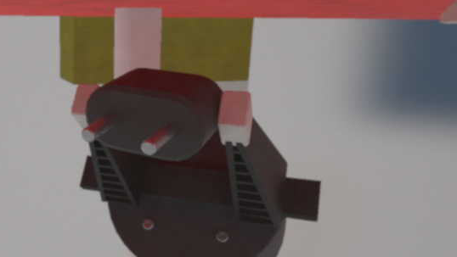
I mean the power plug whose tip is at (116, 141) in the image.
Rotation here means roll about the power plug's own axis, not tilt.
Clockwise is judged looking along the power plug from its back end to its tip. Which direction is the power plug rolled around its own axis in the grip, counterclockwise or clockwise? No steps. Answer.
counterclockwise

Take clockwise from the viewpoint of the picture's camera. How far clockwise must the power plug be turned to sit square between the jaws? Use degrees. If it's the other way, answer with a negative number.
-4

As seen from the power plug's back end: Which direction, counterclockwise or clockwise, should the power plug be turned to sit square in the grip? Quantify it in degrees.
clockwise, 4 degrees
